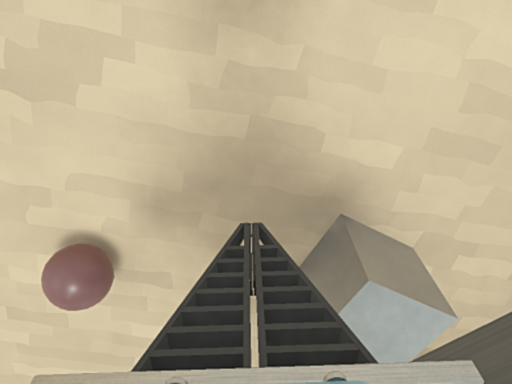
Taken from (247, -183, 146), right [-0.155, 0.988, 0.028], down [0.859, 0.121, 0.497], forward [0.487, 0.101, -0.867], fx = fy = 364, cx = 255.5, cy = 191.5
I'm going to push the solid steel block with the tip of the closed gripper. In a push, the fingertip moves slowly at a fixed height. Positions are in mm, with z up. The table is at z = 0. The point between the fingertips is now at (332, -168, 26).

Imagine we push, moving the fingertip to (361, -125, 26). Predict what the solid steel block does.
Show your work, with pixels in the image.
The push goes from (251, 229) to (335, 291).
In the image, it goes mostly right.
The center of mass is at (365, 292). Projected to the push's height, it's at (367, 296).
The push's line passes below the center of mass.
Pushing right, below the center of mass, turns it counterclockwise.
Answer: It slides, and turns counterclockwise by about 5° (seen from above).

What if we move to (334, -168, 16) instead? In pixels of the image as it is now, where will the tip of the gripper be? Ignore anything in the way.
(250, 221)

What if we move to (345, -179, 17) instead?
(221, 239)

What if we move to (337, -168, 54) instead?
(250, 288)
